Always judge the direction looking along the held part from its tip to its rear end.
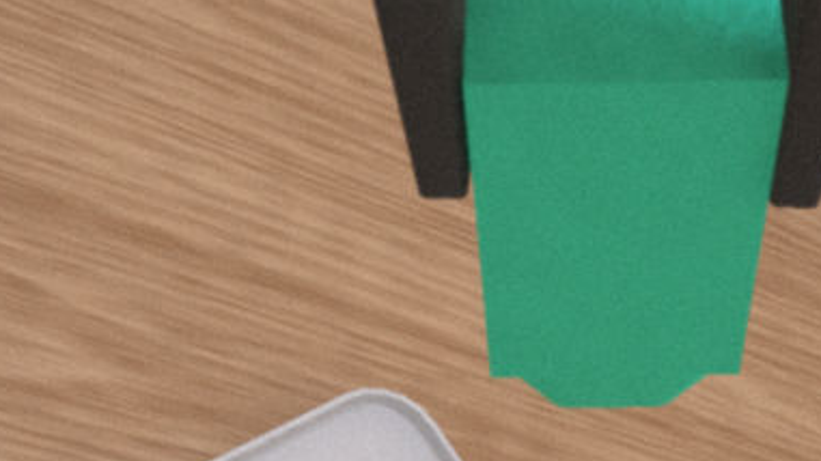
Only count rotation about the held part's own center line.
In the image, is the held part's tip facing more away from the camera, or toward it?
Away
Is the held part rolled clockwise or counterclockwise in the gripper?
Clockwise
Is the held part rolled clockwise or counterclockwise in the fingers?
Clockwise
